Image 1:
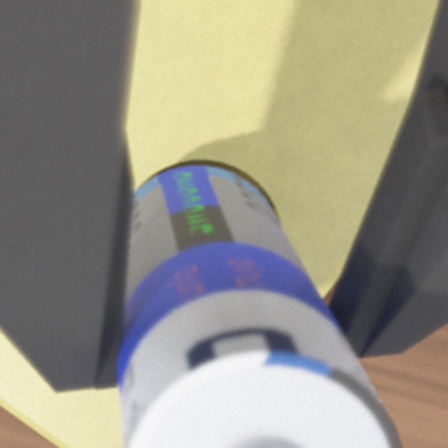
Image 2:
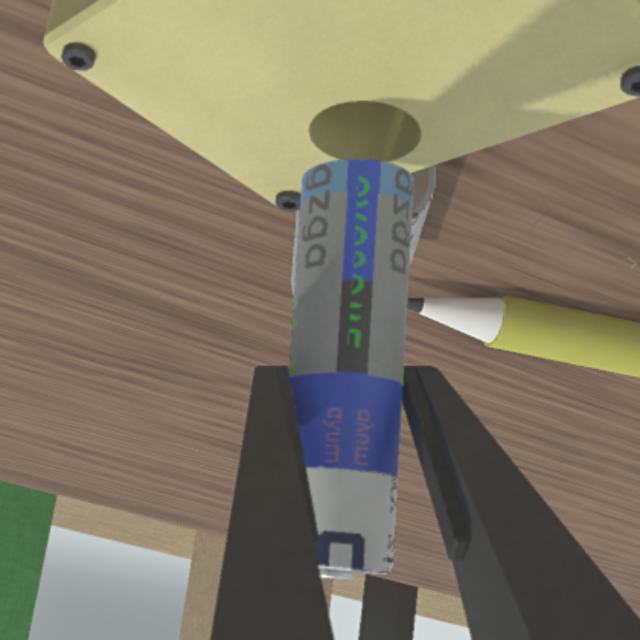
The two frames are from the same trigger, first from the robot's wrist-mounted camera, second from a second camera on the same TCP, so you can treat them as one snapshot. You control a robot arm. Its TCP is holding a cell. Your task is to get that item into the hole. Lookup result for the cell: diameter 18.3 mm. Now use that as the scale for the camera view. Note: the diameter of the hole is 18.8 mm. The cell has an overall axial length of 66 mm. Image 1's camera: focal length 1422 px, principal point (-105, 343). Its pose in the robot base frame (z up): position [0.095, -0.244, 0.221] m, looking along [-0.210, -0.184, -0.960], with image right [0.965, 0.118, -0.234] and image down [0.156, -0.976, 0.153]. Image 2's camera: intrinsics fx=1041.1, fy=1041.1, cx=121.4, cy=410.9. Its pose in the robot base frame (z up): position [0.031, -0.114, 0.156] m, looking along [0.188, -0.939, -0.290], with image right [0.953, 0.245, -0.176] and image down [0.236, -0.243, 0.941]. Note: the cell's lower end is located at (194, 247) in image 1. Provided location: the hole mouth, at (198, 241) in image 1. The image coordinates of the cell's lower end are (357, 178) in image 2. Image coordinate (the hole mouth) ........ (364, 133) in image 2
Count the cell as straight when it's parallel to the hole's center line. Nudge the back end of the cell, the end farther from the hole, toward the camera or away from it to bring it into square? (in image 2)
Toward the camera

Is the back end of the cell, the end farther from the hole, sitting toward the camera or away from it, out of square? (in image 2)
Away from it

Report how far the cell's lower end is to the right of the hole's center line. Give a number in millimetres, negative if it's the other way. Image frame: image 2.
-0.2

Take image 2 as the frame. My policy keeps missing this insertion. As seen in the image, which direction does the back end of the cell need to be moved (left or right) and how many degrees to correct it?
Left, 3 degrees
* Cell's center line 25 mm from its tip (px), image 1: (213, 312)
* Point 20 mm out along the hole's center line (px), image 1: (192, 257)
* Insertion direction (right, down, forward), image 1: [0.23, -0.15, 0.96]
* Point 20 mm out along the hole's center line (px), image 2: (351, 239)
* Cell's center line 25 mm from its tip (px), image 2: (348, 324)
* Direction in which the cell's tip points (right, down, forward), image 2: [0.09, -0.99, 0.13]
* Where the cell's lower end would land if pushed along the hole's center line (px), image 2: (363, 133)
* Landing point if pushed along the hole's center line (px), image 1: (196, 240)
